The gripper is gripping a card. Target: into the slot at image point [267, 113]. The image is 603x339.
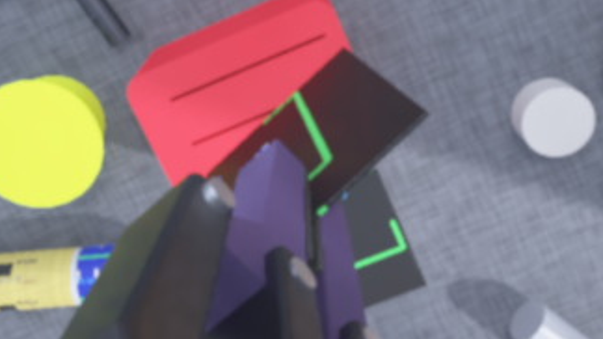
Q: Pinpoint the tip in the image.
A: [276, 110]
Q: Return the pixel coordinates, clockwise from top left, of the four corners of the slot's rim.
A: [194, 141], [341, 80], [342, 83], [195, 145]
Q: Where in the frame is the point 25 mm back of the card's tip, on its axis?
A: [282, 132]
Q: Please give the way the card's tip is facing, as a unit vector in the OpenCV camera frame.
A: [-0.07, -0.12, 0.99]
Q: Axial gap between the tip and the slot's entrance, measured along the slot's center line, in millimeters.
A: 22 mm
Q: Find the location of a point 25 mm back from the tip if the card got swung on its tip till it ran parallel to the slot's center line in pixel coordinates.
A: [275, 142]
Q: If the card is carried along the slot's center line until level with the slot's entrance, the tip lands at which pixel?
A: [276, 88]
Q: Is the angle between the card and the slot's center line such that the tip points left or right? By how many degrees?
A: 4° left
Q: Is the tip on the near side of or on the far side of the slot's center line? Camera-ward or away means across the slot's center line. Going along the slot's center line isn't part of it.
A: Near side
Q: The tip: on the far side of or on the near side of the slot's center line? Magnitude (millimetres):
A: 8 mm to the near side
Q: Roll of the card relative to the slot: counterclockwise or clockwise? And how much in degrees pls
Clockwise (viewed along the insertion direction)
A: 19° counterclockwise
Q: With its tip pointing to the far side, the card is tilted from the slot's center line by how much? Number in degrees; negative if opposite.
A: +6
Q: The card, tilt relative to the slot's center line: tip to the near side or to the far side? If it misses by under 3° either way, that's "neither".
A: Far side
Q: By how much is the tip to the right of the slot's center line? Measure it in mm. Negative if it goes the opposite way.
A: +3
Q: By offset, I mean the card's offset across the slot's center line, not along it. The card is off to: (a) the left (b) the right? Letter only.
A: b
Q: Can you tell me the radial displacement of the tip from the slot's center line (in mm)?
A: 9
